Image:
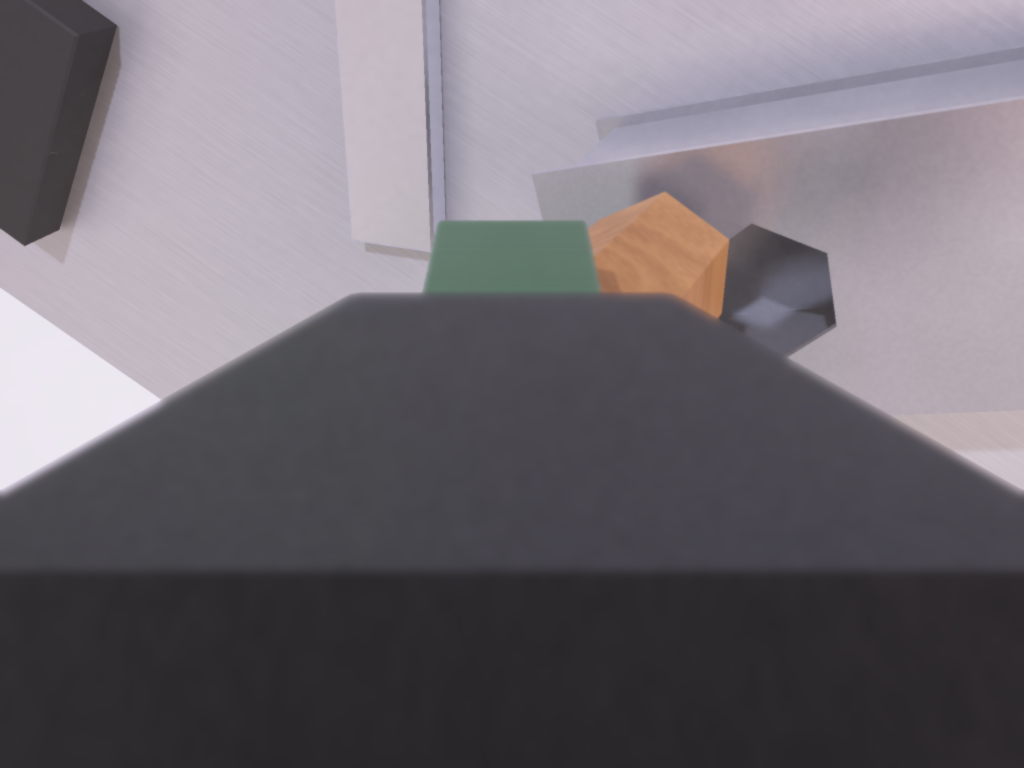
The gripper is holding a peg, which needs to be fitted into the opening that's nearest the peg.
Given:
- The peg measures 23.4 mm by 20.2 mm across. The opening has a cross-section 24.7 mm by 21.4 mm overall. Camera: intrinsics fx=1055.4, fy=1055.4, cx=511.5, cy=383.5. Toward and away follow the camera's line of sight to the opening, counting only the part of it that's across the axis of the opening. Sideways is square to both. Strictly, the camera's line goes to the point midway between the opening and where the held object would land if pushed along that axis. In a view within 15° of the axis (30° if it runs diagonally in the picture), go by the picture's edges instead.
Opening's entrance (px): [763, 296]
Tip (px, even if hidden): [662, 263]
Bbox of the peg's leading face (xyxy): [605, 201, 722, 323]
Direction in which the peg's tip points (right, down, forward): [0.42, -0.43, 0.80]
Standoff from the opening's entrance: 11 mm
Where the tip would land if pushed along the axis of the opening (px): [678, 240]
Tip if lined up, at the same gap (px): [751, 323]

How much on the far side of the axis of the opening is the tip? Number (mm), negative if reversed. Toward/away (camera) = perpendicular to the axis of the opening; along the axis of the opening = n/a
-2

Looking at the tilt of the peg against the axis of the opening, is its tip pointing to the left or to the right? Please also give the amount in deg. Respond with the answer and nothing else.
3.9° right

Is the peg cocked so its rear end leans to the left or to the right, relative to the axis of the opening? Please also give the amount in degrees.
3.9° left

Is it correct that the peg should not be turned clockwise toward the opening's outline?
Yes
